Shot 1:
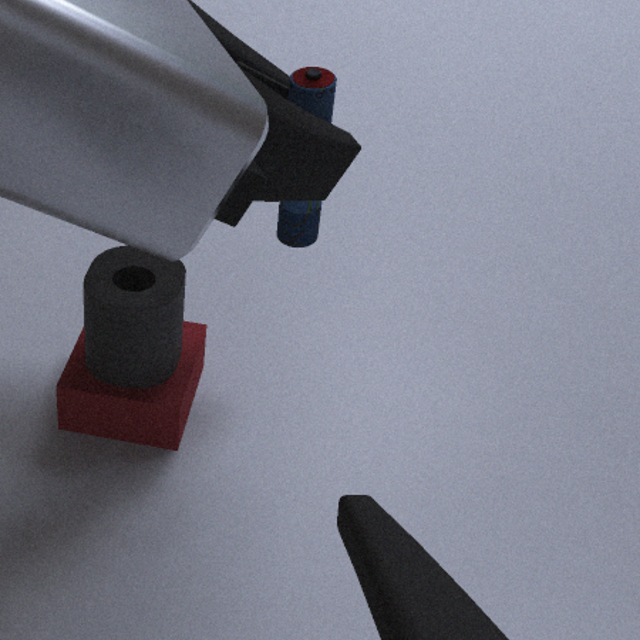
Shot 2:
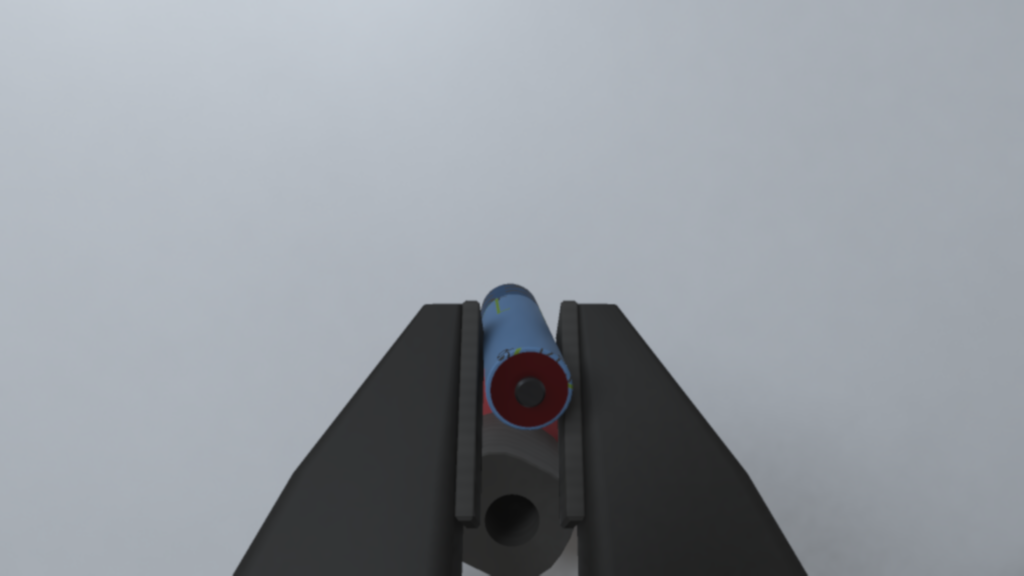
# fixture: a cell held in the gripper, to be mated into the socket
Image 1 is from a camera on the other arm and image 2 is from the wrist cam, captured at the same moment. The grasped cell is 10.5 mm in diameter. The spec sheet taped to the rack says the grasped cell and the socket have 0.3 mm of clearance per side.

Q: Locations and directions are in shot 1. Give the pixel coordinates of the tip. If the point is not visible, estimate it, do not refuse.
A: (297, 236)
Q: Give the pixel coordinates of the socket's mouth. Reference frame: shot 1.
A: (134, 278)
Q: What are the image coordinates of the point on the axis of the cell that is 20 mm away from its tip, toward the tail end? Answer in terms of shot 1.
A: (303, 169)
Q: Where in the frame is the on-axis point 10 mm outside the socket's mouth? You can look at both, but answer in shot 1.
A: (134, 245)
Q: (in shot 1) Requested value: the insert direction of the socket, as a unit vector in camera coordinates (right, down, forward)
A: [-0.01, 0.72, 0.69]
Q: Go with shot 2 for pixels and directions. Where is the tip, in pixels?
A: (509, 311)
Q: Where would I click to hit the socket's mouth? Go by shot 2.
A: (512, 520)
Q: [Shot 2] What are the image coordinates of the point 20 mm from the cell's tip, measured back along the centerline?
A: (516, 338)
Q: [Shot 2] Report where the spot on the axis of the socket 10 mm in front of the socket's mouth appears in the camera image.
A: (512, 545)
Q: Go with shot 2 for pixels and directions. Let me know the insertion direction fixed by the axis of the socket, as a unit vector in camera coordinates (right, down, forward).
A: [-0.02, -0.11, 0.99]
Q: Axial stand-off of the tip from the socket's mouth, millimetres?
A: 6 mm
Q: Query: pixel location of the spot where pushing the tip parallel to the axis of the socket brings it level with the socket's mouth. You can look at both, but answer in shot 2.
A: (509, 306)
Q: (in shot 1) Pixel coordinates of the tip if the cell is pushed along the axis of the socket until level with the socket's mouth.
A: (294, 255)
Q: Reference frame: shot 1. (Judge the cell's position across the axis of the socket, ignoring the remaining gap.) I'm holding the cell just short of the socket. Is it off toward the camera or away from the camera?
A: It's off away from the camera.
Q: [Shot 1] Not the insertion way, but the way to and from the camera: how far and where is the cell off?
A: 15 mm too far from the camera
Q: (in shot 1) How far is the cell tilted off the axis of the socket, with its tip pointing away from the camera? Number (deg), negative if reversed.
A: 4
